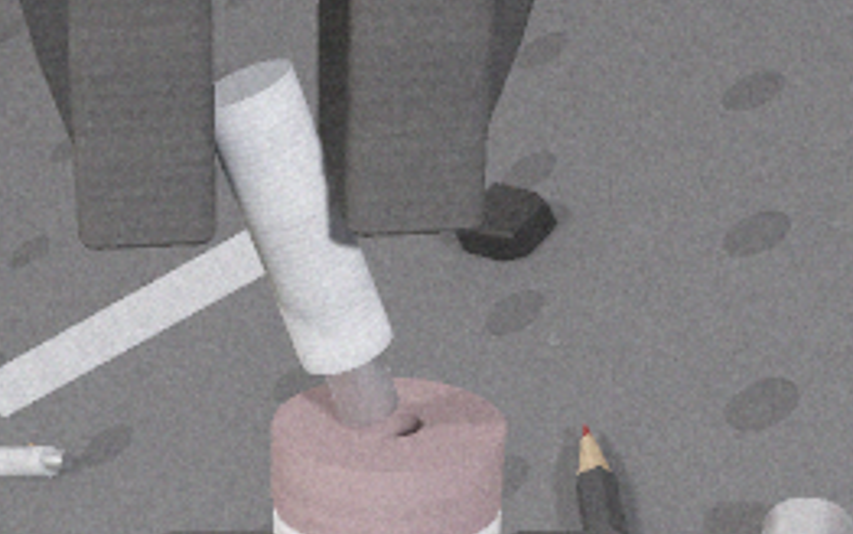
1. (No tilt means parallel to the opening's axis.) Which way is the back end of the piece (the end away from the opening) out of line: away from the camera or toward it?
Toward it

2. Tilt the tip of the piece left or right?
Left

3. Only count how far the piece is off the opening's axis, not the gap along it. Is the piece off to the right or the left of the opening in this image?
The left

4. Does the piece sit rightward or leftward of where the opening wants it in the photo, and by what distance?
Leftward, 1.4 mm
